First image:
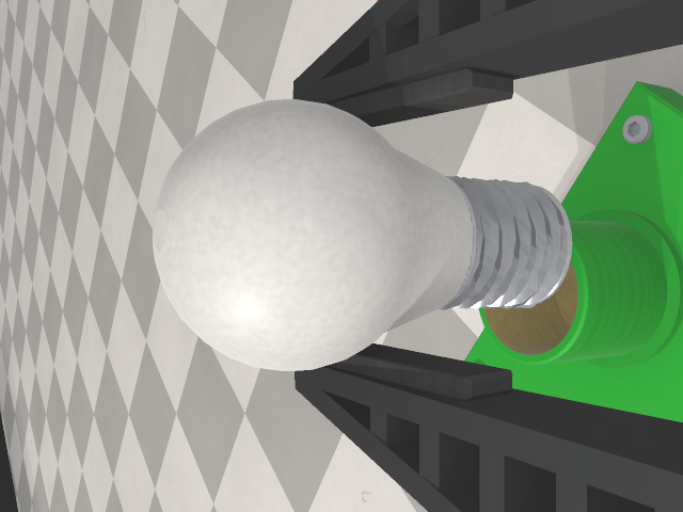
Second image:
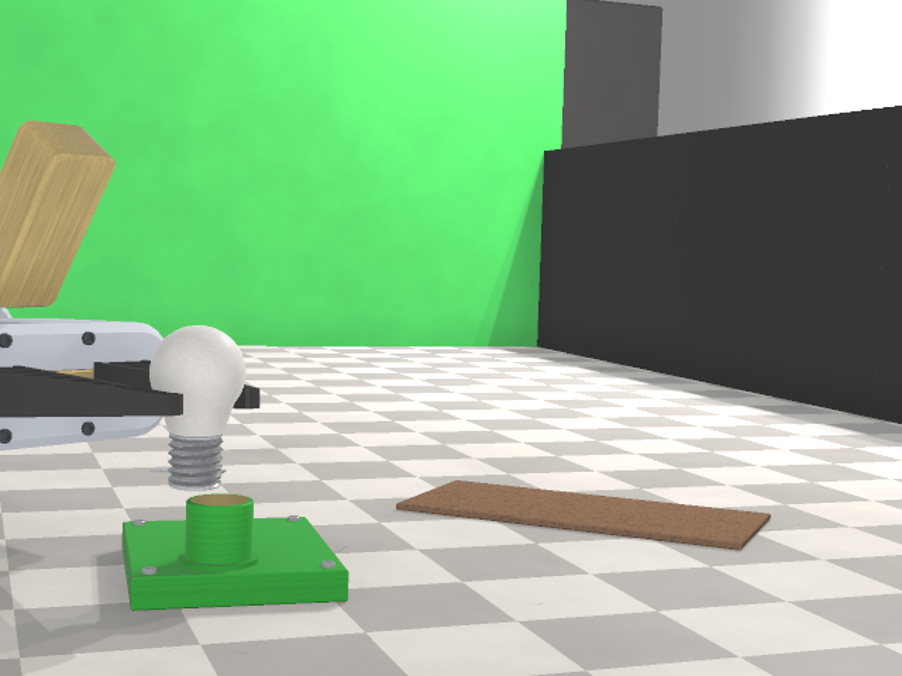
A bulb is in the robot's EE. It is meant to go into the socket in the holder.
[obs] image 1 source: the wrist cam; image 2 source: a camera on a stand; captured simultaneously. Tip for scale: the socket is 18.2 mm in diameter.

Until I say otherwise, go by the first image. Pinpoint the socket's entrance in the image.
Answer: (525, 291)

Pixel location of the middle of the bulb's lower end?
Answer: (526, 245)

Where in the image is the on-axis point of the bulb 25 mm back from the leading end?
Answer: (371, 239)

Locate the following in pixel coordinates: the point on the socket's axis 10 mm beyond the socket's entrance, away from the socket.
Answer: (474, 293)

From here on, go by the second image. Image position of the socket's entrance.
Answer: (219, 499)

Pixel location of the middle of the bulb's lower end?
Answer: (194, 485)

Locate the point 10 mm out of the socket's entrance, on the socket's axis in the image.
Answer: (220, 468)

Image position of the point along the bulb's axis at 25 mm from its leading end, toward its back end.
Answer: (196, 406)

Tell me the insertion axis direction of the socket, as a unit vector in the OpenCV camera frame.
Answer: [-0.03, 1.00, 0.07]

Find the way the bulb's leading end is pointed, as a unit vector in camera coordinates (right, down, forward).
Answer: [-0.05, 0.99, 0.11]

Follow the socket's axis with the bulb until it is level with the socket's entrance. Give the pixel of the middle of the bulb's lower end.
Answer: (194, 500)

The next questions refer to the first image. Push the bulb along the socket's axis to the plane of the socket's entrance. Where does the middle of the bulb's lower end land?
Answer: (551, 245)

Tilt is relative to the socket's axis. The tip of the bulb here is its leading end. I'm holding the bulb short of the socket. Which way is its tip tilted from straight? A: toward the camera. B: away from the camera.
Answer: A

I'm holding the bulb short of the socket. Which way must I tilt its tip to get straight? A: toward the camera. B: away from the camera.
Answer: B

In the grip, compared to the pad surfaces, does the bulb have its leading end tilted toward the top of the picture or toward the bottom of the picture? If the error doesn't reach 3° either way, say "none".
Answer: none

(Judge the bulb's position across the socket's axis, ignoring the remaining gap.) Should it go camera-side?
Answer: No.

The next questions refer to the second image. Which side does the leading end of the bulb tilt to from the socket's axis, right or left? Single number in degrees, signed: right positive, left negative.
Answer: -0.6
